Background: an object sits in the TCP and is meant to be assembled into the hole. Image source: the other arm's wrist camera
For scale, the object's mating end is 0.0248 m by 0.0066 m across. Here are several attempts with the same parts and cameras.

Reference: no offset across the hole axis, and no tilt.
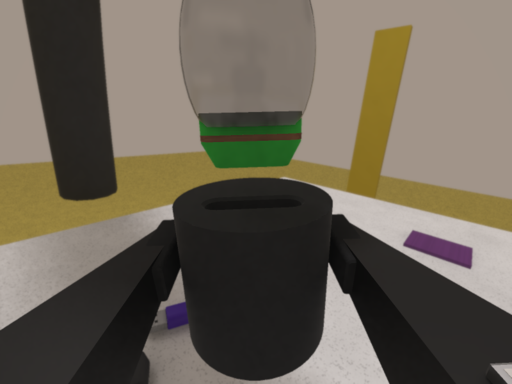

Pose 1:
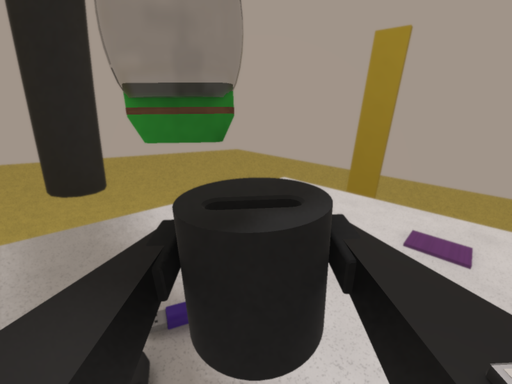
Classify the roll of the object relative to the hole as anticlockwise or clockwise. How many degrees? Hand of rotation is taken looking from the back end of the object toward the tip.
0°
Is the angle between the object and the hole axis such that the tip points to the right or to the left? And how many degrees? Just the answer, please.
1° left
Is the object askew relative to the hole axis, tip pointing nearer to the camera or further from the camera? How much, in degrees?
0°
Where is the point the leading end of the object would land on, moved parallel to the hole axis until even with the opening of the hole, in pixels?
(191, 204)

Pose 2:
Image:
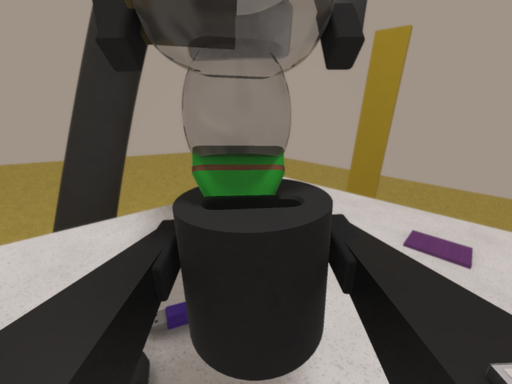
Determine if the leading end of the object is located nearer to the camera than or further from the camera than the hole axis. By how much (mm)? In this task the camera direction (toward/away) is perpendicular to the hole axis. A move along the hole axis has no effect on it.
0.3 mm further
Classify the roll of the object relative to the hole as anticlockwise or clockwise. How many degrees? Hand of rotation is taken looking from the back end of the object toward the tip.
5° anticlockwise
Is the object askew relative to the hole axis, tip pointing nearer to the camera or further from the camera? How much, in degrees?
24° nearer
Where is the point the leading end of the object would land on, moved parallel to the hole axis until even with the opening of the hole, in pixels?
(240, 202)

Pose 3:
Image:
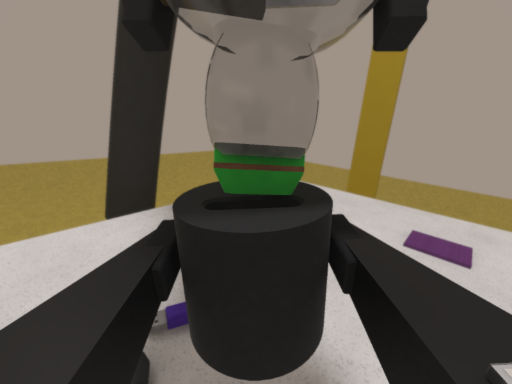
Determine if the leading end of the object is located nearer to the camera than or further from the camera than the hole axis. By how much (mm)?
2.4 mm further
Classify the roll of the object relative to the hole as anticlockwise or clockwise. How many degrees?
7° anticlockwise
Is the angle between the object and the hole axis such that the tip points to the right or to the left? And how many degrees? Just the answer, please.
4° left
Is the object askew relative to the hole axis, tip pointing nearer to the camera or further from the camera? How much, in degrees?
11° nearer
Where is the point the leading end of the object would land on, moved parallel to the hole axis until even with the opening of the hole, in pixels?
(258, 198)

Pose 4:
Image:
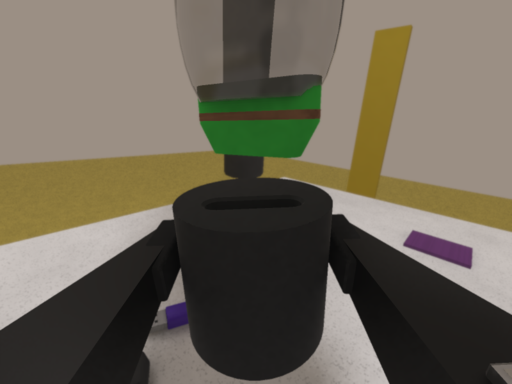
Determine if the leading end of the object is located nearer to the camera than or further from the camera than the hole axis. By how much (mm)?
12.8 mm nearer
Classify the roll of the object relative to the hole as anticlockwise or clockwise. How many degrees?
32° clockwise
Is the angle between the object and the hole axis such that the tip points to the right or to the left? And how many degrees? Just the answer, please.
0°
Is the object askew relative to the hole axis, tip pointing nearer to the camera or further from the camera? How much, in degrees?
0°
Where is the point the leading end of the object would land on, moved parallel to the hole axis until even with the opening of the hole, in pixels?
(256, 222)

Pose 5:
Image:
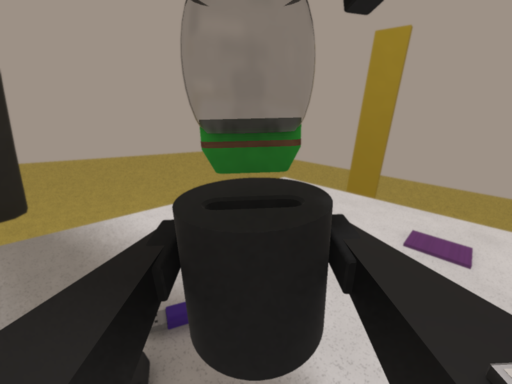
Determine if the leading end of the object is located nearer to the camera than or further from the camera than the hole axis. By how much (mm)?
0.2 mm further
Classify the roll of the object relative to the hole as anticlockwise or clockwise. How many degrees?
0°
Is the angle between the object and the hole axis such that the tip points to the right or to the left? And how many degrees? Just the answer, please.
0°
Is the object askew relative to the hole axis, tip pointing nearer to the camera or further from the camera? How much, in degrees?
0°
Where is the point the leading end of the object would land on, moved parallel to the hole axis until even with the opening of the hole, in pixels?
(253, 201)

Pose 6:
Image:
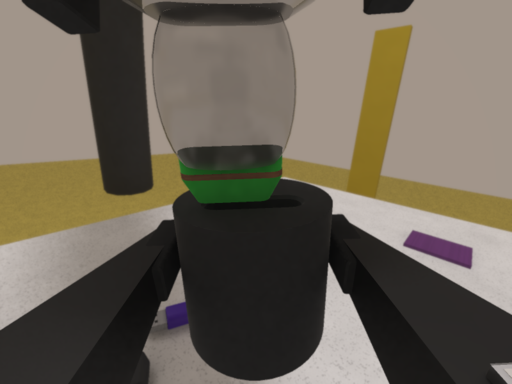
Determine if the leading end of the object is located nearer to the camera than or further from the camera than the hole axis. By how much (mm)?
1.3 mm nearer
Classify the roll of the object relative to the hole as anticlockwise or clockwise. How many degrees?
0°
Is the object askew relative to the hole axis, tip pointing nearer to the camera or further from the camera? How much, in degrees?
7° further
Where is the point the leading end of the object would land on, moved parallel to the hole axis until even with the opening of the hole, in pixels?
(234, 204)

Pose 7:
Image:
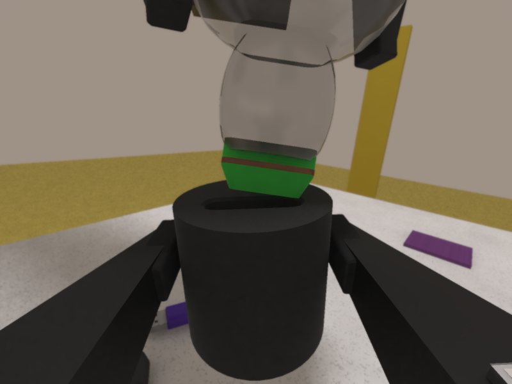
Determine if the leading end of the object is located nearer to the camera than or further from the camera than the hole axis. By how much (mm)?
0.2 mm further
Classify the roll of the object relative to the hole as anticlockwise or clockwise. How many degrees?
3° clockwise
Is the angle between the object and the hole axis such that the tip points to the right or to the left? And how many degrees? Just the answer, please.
9° left
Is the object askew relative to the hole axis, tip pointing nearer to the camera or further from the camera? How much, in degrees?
16° nearer
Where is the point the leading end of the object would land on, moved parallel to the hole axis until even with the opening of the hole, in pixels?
(264, 201)
